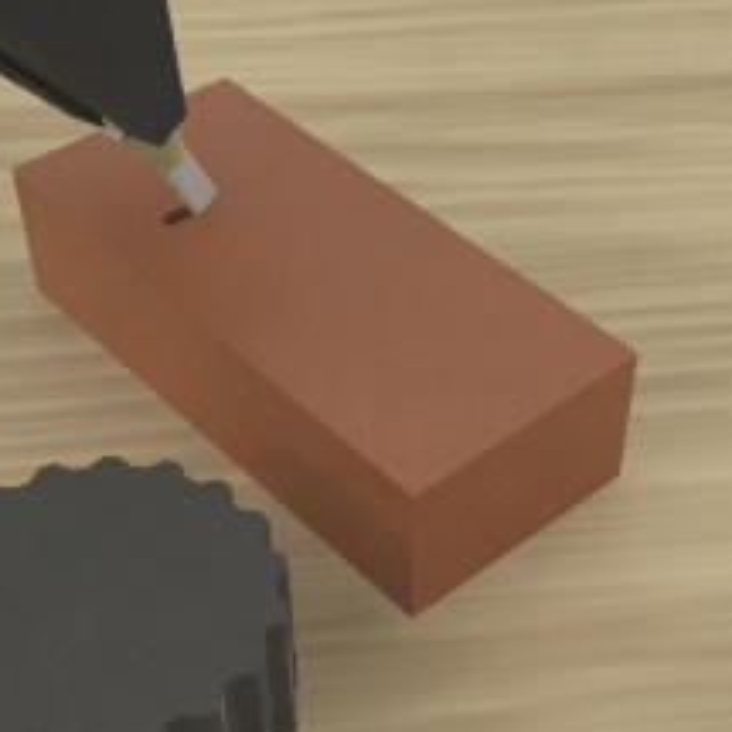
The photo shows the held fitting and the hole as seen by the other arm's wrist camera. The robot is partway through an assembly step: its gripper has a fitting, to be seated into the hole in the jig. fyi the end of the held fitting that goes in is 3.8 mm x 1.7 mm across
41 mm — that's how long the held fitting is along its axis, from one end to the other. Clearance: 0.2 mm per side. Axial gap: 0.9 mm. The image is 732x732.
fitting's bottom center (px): (204,200)
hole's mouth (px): (179,215)
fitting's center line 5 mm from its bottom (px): (181,171)
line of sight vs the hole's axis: 55 degrees
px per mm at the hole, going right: 9.2
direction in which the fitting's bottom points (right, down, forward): [0.35, 0.48, 0.80]
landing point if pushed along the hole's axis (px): (204,207)
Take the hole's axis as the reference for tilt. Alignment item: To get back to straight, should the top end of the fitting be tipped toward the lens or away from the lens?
The top end should be tipped 9° away from the lens.
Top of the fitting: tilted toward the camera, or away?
Toward
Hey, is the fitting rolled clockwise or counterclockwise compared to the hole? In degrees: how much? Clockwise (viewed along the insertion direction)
Can't tell exactly from this view: somewhere between 13 degrees clockwise and 26 degrees counterclockwise. A closer look or another angle would help.
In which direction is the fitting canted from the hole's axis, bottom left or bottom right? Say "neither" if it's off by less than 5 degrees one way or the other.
right
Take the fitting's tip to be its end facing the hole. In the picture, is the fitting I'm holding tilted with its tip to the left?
No
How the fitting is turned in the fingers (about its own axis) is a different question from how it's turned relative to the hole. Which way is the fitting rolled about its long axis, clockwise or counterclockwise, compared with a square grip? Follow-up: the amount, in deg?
Unclear from this view: somewhere between 17 degrees clockwise and 22 degrees counterclockwise. I'd look again from closer, or from another side.
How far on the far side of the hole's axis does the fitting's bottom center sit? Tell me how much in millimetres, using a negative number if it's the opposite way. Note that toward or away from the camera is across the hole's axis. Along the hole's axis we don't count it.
1.0
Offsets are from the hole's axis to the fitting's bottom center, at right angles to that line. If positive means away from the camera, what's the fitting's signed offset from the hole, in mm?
+1.0 mm
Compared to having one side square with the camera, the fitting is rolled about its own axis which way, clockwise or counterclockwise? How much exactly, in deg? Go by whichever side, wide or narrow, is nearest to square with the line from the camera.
Unclear from this view: probably between 12 degrees counterclockwise and 51 degrees counterclockwise. A closer look or another angle would help.
